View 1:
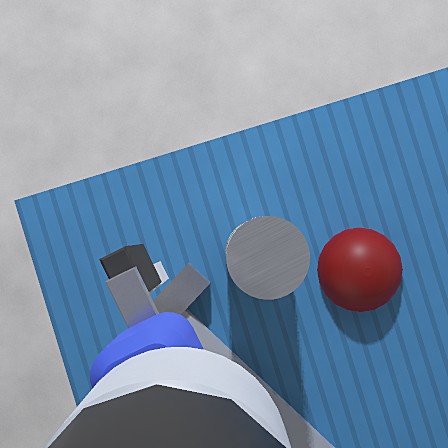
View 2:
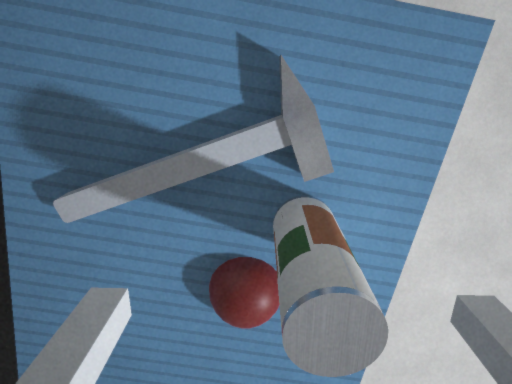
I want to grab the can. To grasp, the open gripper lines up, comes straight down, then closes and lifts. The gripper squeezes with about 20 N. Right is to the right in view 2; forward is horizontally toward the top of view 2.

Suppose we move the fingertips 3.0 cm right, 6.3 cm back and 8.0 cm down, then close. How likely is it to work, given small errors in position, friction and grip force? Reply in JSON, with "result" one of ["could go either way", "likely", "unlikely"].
{"result": "likely"}

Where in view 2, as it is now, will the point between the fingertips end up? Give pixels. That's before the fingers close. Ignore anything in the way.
[327, 305]

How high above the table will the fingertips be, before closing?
10.8 cm
